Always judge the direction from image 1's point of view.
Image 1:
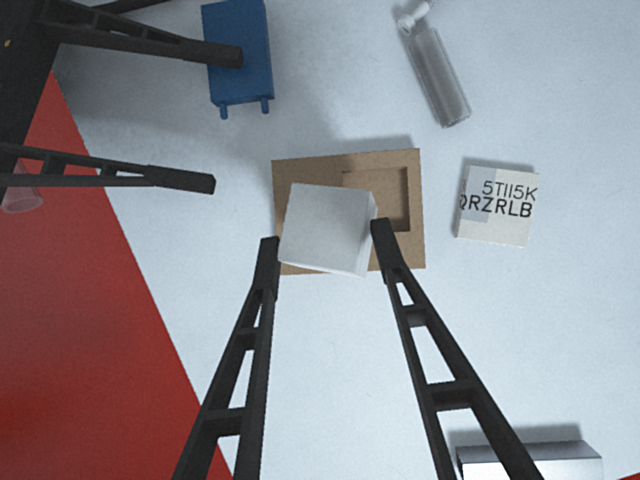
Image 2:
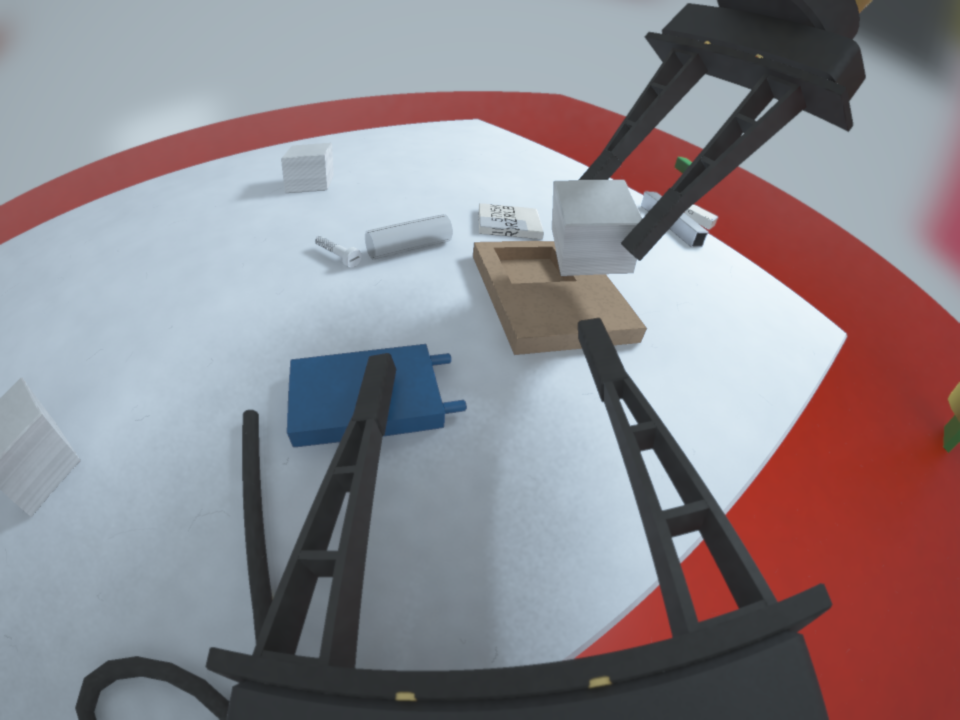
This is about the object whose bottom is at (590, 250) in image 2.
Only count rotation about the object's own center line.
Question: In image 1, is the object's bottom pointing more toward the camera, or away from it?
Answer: away
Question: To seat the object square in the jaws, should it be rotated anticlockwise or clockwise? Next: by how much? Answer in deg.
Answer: 20° anticlockwise
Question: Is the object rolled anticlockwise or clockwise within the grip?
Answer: clockwise
